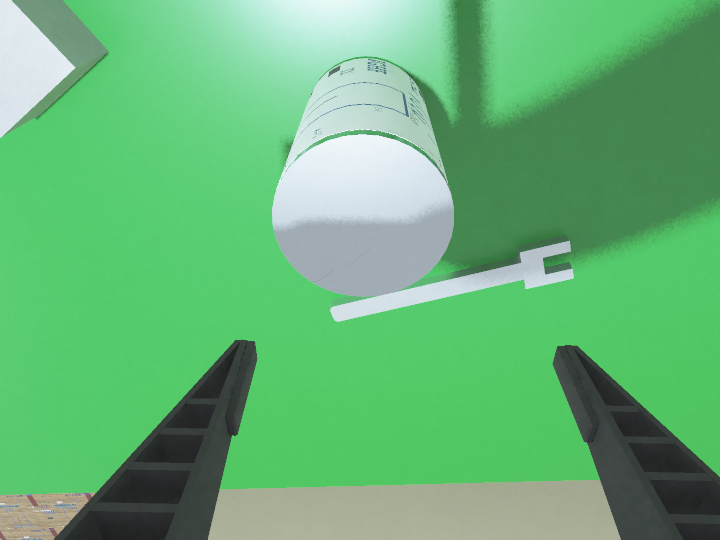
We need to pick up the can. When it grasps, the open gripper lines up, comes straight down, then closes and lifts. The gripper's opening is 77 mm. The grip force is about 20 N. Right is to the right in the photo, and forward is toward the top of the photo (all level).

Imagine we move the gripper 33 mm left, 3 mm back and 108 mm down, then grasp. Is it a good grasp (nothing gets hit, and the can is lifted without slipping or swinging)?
No

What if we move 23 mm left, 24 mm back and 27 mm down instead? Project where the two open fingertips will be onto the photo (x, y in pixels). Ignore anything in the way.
(210, 349) and (445, 352)

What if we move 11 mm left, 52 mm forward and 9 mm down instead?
(190, 142) and (541, 146)
